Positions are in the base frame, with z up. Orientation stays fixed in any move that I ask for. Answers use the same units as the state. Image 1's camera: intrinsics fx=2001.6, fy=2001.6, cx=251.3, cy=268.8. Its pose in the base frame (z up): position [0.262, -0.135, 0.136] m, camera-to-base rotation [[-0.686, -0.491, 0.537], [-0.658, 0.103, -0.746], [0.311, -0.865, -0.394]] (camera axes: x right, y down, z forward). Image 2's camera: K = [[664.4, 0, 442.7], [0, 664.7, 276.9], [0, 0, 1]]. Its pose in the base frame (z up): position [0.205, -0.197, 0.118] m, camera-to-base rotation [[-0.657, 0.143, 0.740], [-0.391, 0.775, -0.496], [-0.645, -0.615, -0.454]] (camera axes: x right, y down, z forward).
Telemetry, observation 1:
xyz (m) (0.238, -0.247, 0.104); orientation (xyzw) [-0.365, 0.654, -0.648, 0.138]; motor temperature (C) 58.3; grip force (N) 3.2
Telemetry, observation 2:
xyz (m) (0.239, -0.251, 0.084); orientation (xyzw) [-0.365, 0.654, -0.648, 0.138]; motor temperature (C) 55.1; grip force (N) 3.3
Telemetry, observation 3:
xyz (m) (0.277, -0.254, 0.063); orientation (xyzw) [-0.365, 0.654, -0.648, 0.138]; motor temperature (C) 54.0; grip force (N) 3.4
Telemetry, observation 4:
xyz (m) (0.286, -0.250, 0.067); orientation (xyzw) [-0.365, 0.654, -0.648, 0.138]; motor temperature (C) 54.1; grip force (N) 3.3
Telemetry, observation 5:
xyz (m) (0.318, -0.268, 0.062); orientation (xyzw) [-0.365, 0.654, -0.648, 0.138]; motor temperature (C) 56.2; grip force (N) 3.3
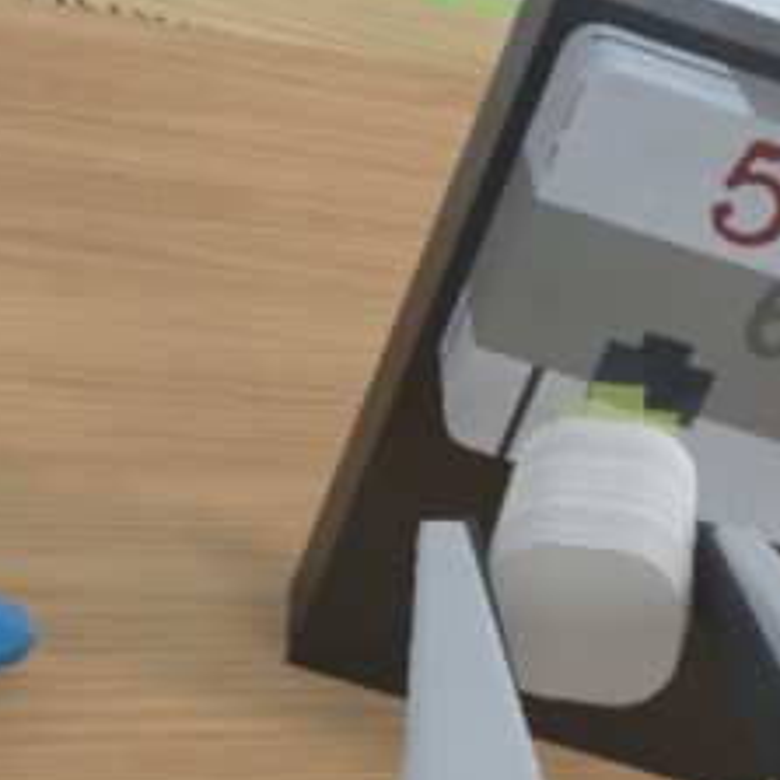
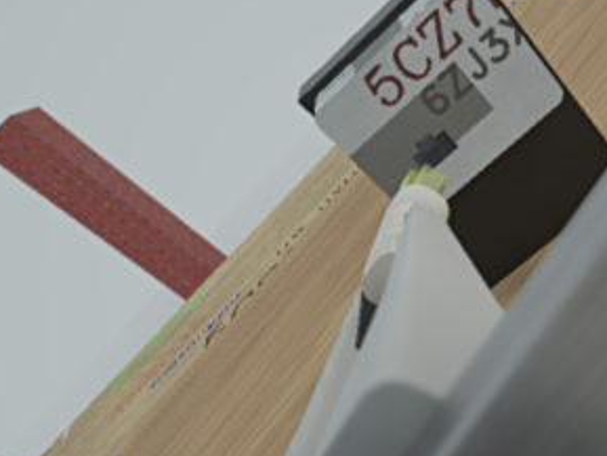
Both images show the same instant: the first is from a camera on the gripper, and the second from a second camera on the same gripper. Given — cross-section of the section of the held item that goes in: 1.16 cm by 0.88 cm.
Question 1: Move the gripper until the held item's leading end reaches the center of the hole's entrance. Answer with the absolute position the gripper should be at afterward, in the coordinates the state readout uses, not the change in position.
(0.324, -0.284, 0.062)

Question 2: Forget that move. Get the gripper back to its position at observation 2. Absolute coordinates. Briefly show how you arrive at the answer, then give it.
Now at (0.318, -0.268, 0.062)
Move by (-0.079, 0.017, 0.022)
x: 0.318 - 0.079 = 0.239
y: -0.268 + 0.017 = -0.251
z: 0.062 + 0.022 = 0.084
Final answer: (0.239, -0.251, 0.084)

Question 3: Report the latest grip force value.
3.3 N
